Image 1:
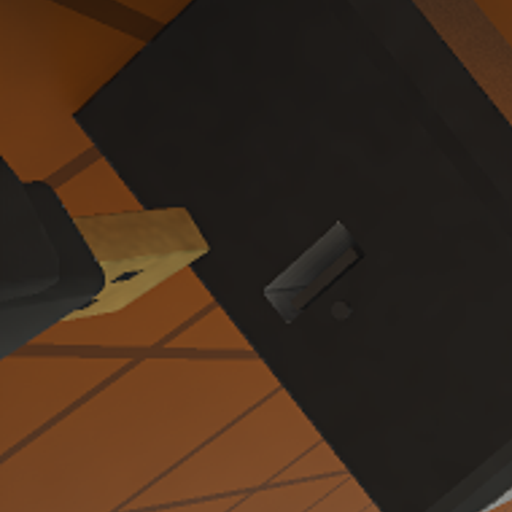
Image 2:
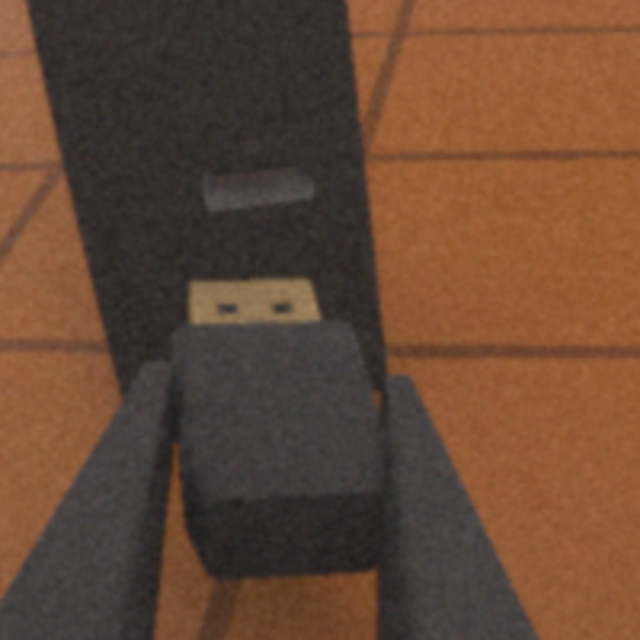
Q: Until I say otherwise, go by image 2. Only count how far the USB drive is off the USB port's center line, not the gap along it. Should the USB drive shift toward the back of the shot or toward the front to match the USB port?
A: Toward the front
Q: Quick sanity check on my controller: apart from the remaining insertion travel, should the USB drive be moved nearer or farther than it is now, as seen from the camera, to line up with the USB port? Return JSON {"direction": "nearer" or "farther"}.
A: {"direction": "nearer"}
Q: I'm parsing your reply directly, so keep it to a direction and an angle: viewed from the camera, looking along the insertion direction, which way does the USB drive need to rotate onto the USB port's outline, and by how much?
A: counterclockwise 10.1°
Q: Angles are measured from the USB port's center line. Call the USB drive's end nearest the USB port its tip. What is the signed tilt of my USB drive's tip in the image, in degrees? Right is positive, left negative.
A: -4.5°
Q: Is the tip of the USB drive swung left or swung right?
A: It's swung left.
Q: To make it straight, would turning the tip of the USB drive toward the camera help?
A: Yes
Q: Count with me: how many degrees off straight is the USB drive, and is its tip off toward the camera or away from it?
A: 2.8 degrees, away from the camera.
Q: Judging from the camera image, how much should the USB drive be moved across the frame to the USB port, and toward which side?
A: 1.4 mm toward the right
